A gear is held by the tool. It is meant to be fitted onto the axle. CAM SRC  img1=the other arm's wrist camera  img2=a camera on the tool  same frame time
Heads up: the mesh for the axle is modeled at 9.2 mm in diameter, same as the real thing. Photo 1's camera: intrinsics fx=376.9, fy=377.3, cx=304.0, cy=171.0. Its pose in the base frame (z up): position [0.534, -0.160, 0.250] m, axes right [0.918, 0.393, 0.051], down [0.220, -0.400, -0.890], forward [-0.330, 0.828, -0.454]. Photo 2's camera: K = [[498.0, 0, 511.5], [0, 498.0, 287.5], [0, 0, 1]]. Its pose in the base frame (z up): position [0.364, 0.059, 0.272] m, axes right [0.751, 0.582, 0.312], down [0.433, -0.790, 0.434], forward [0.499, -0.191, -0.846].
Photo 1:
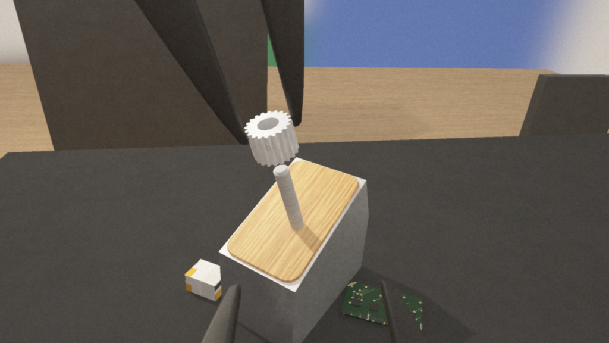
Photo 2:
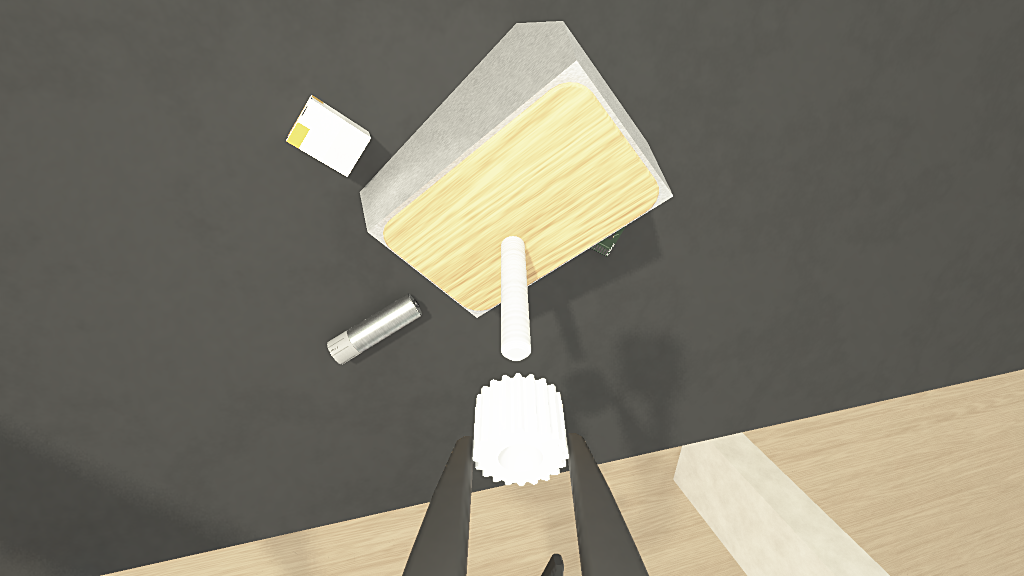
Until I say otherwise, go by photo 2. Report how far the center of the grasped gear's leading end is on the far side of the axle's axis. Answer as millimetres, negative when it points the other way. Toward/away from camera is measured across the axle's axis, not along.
3
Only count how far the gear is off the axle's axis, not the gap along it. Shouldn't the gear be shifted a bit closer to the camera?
Yes
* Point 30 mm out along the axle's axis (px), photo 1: (268, 128)
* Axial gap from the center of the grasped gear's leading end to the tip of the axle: 16 mm
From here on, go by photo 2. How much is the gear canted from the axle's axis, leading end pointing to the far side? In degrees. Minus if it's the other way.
6
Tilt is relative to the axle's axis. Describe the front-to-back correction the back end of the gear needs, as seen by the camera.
Leaning away from the camera
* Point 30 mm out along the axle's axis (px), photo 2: (519, 442)
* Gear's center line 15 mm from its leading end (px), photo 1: (269, 128)
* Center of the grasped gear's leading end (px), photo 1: (276, 151)
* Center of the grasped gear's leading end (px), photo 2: (518, 403)
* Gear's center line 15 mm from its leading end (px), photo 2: (520, 448)
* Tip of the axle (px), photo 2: (516, 354)
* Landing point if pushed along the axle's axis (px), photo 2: (517, 360)
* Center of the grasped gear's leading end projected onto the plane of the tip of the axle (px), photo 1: (282, 171)
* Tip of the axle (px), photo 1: (280, 168)
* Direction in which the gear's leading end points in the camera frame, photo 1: [0.20, 0.75, 0.63]
